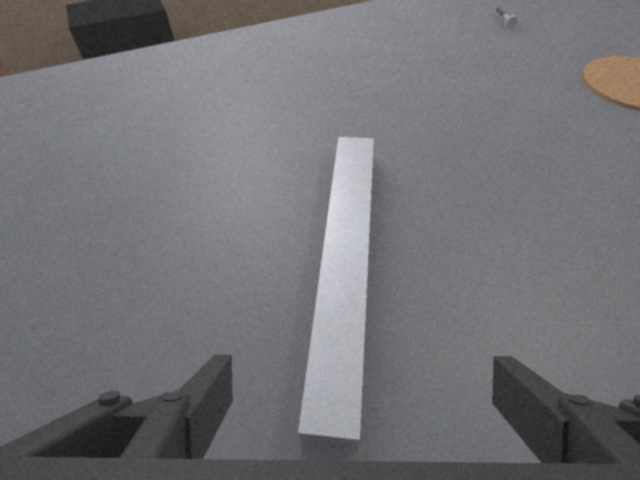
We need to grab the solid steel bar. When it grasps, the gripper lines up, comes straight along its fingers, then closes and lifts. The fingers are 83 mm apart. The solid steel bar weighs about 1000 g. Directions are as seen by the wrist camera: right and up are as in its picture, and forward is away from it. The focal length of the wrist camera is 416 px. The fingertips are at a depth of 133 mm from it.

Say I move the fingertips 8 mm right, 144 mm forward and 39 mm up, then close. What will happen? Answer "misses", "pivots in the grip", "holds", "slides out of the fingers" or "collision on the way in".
holds

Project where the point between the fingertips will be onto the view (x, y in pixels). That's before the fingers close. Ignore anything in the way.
(352, 247)

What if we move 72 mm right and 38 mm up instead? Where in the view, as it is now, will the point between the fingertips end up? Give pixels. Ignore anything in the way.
(587, 260)

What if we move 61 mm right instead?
(553, 379)
